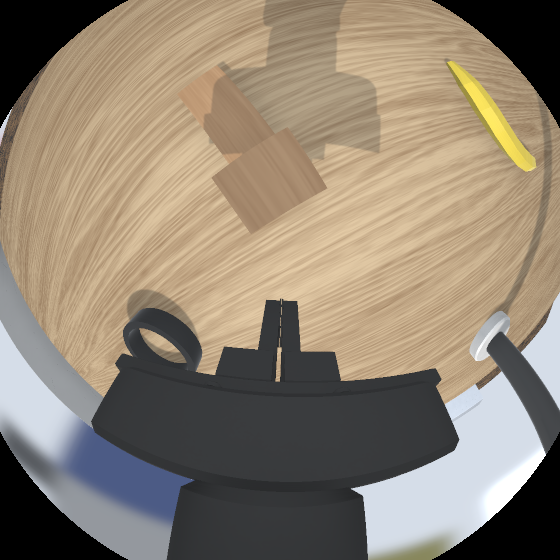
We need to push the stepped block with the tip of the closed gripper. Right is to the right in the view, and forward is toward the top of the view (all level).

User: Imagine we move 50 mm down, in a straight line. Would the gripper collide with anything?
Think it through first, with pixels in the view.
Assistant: Path of the gripper's tip: (281, 309) to (283, 269)
Height above the table: 56 mm to 6 mm
Nothing is in the way.
Answer: No

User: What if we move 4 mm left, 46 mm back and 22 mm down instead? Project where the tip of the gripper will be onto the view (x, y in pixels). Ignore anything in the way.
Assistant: (276, 343)

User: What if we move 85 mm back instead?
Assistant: (280, 396)

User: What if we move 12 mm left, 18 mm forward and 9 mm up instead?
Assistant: (252, 287)

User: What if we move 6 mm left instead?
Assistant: (269, 309)
